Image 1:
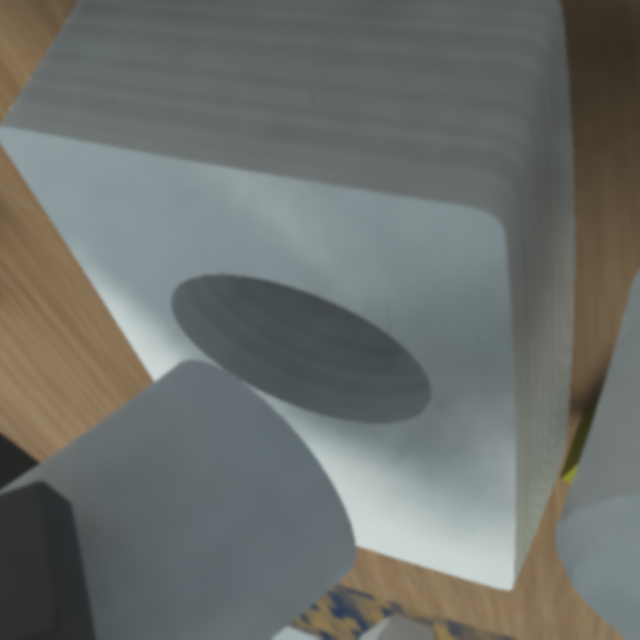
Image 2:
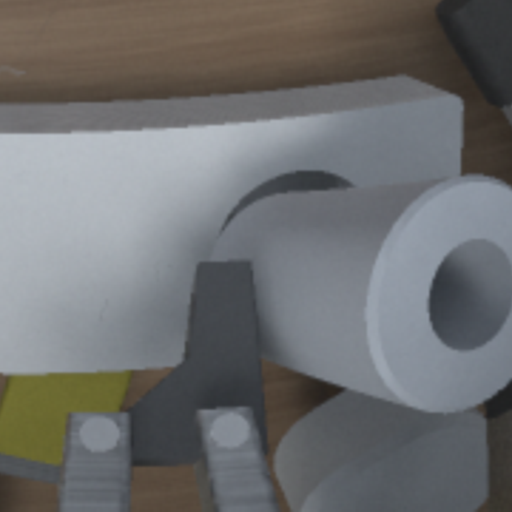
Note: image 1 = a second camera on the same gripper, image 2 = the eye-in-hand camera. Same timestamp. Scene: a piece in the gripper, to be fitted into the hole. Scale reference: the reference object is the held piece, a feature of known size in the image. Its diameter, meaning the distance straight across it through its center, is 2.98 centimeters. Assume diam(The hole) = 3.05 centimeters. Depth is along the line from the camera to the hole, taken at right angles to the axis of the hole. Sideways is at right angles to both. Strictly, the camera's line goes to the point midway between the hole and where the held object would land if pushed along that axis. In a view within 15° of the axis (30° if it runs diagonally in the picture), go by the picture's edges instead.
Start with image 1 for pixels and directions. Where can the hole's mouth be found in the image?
(297, 354)
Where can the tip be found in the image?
(258, 472)
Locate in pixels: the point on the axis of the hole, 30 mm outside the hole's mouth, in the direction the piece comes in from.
(156, 613)
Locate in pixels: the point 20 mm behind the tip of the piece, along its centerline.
(103, 590)
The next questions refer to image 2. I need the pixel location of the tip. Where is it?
(288, 276)
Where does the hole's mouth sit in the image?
(297, 245)
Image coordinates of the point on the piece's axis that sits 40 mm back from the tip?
(443, 293)
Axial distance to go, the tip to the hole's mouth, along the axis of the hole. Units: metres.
0.0117 m
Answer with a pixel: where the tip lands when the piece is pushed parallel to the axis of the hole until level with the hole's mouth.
(270, 249)
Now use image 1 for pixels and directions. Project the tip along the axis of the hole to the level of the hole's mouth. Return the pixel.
(306, 376)
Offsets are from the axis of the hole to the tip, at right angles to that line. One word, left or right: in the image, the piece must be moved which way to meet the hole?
left
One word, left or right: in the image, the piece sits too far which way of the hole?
right
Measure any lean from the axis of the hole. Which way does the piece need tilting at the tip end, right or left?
Left
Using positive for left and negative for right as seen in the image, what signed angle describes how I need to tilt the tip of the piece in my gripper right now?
23°
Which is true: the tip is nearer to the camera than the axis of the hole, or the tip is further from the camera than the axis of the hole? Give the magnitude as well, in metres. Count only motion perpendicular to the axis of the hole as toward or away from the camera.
further, 0.0047 m
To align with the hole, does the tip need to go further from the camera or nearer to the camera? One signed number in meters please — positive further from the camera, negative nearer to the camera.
-0.0047
